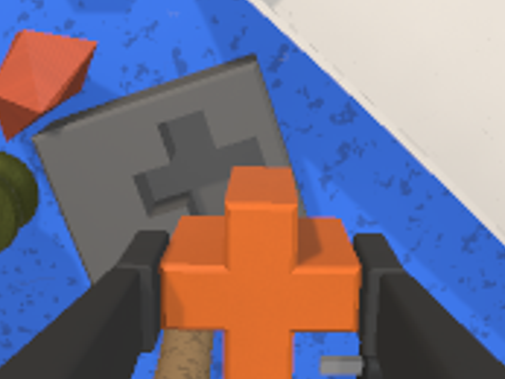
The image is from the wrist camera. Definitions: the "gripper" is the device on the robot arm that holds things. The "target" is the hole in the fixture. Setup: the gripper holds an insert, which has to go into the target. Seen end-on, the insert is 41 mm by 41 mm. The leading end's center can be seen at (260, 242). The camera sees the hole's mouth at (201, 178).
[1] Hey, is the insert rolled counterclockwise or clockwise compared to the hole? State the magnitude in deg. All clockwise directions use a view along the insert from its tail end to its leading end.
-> Clockwise, 19°

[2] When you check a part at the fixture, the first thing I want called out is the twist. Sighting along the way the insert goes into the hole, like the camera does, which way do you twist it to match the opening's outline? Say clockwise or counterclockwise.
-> counterclockwise

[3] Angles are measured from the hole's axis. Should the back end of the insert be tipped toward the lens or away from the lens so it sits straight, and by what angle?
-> Away from the lens, 5°

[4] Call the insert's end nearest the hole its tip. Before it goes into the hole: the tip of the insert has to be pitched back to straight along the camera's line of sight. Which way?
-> Toward the lens

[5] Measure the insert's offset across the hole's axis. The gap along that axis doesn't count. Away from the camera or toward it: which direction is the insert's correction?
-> Toward the camera.

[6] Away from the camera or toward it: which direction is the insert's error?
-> Away from the camera.

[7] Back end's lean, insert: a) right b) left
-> b

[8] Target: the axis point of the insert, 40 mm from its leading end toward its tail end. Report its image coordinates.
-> (259, 297)

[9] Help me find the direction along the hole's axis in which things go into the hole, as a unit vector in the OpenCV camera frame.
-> [0.00, -0.24, 0.97]

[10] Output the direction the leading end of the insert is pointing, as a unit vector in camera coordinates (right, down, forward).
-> [0.03, -0.15, 0.99]

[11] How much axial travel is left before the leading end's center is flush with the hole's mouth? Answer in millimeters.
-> Unclear from this far: roughly 36 to 59 mm. A closer look would settle it.

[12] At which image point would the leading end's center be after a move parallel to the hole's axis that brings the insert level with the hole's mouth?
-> (257, 195)

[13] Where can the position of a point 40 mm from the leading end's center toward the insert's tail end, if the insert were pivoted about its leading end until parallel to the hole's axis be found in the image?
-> (265, 312)
